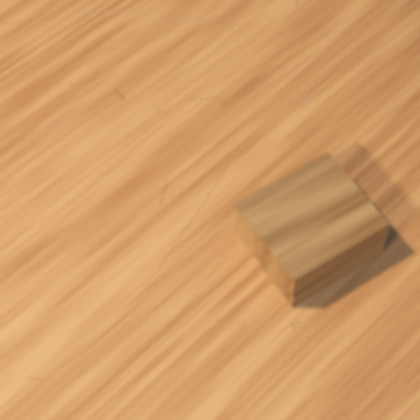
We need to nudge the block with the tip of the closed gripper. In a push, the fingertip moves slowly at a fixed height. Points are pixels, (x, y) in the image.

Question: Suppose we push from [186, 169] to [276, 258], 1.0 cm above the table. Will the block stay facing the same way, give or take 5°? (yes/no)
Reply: no
